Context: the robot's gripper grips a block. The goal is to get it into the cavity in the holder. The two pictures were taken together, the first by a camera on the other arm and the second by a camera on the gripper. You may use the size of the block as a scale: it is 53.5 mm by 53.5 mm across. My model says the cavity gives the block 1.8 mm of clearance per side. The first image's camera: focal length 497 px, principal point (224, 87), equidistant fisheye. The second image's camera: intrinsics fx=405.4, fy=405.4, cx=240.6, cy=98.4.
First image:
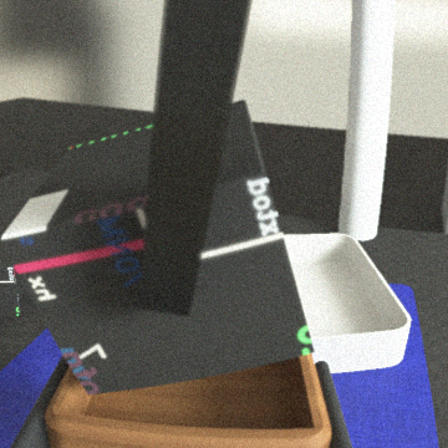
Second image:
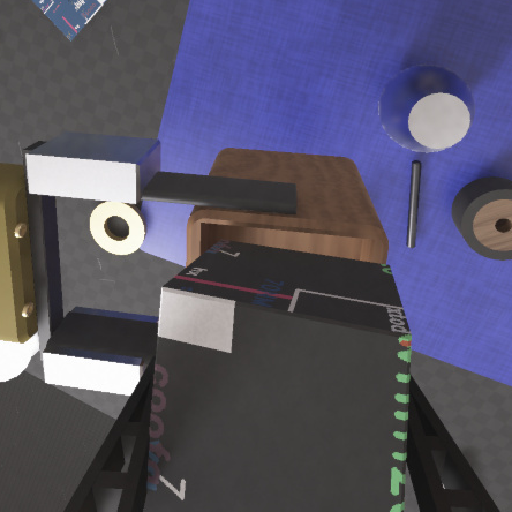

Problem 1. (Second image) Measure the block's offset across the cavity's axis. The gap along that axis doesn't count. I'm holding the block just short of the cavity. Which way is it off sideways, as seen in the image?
Right.

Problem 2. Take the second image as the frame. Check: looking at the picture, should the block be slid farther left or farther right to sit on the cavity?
Farther left

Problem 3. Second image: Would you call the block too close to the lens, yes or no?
No

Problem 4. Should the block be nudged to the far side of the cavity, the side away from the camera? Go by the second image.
No

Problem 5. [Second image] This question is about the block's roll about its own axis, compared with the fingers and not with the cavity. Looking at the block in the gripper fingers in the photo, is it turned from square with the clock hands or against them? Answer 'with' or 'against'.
with

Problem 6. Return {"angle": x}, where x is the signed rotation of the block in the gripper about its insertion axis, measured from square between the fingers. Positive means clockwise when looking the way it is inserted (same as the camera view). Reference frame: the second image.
{"angle": 3.6}

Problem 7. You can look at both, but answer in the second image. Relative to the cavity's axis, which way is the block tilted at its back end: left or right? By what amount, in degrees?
Left, 8.6 degrees

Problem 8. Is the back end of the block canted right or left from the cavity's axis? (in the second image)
Left

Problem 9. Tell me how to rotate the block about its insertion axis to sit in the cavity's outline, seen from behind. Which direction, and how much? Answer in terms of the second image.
Clockwise, 1.6 degrees

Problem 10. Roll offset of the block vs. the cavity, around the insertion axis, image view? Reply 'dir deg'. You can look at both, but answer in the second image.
ccw 1.6

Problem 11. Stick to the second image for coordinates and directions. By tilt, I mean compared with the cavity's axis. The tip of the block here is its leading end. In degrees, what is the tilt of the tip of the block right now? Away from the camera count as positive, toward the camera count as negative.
+18.5°

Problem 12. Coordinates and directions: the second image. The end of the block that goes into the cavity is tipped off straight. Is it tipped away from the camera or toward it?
away
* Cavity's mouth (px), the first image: (193, 357)
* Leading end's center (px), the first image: (199, 310)
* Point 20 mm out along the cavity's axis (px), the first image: (194, 293)
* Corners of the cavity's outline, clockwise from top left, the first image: (112, 301), (289, 311), (314, 428), (58, 410)
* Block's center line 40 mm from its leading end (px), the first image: (149, 180)
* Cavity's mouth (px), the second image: (280, 304)
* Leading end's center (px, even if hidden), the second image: (295, 337)
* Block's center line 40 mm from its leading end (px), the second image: (272, 424)
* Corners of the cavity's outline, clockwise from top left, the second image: (200, 222), (374, 239), (355, 382), (197, 361)
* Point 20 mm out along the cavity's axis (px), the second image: (279, 352)
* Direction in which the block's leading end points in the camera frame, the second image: [0.26, 0.09, 0.96]
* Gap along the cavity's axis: 12 mm
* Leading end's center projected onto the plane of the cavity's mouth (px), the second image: (294, 308)
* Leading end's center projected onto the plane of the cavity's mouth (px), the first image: (198, 348)

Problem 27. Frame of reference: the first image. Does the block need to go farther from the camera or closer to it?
Closer to the camera, by 5 mm.

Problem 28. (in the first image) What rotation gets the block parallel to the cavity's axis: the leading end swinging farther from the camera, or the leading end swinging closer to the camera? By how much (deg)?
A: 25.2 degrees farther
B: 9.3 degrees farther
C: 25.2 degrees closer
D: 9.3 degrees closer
D
